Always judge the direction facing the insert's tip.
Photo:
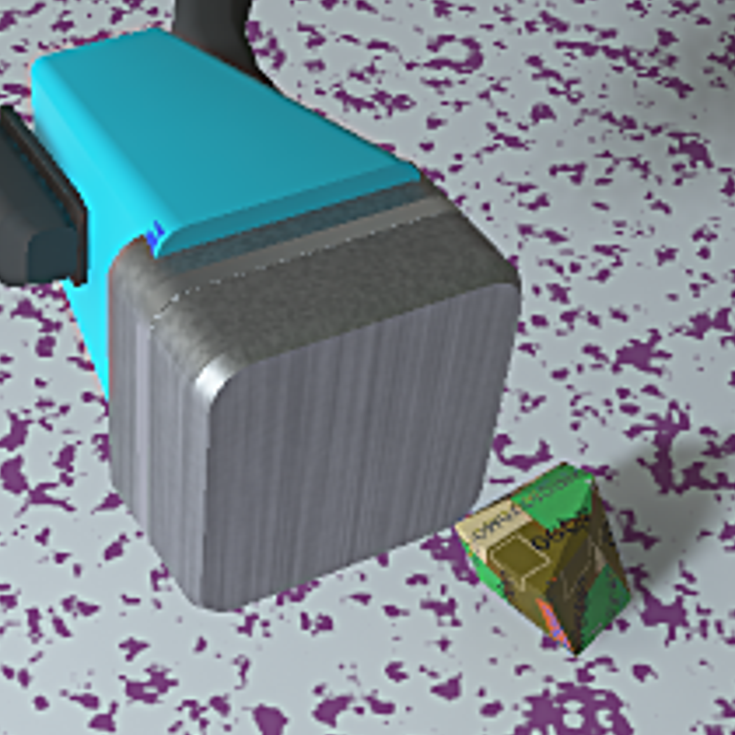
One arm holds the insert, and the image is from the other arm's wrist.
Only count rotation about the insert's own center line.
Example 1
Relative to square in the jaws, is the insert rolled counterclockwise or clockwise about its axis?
Counterclockwise
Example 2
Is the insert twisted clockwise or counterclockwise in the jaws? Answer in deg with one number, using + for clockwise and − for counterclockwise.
-5.8
